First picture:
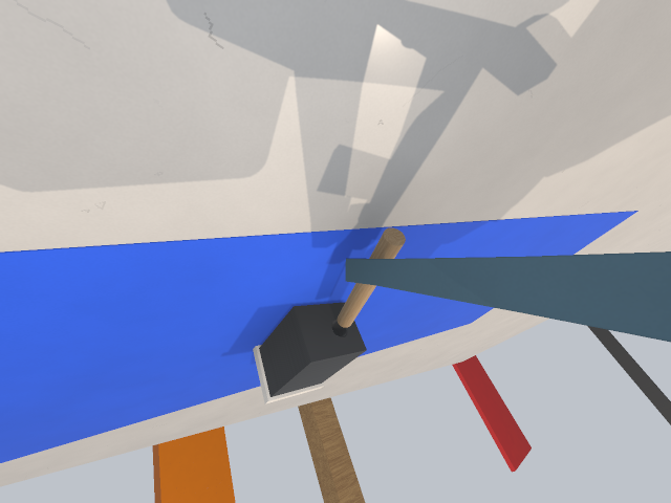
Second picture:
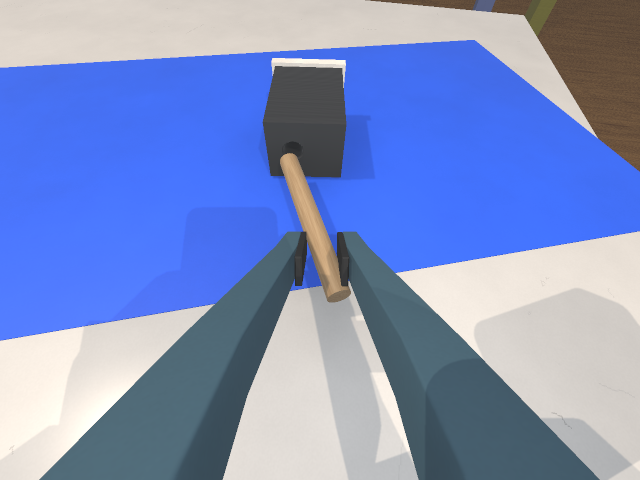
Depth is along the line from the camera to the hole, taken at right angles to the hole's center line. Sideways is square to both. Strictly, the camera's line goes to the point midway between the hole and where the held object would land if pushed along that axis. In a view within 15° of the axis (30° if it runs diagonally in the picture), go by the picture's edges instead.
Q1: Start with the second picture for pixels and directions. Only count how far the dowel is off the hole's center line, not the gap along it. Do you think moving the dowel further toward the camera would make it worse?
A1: No
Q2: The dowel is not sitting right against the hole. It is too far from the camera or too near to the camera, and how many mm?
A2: Too far from the camera, by 3.3 mm.
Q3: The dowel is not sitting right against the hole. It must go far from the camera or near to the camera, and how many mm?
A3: Near to the camera, by 3.3 mm.
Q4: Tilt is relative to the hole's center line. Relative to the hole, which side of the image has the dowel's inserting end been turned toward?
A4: Left
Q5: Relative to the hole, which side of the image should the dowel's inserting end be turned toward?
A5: Right
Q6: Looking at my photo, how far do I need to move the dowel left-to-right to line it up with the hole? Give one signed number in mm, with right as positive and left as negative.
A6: +1.7 mm
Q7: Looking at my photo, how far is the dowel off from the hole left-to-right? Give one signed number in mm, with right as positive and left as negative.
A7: -1.7 mm
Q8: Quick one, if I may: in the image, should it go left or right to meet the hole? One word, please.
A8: right
